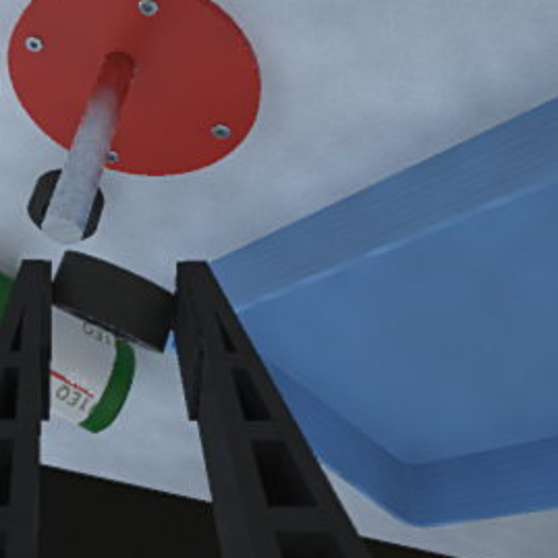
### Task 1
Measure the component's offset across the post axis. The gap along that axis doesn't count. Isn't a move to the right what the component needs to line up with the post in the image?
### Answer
No

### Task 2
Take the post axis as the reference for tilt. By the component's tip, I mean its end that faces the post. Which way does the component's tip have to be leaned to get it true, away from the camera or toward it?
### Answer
Away

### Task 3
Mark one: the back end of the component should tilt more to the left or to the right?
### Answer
right

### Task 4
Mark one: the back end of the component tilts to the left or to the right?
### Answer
left

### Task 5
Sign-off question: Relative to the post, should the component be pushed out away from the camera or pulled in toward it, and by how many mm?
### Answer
Out away from the camera, 13 mm

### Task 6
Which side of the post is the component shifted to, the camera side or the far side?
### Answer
The camera side, 13 mm.

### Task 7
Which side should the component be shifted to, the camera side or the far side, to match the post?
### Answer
The far side, 13 mm.
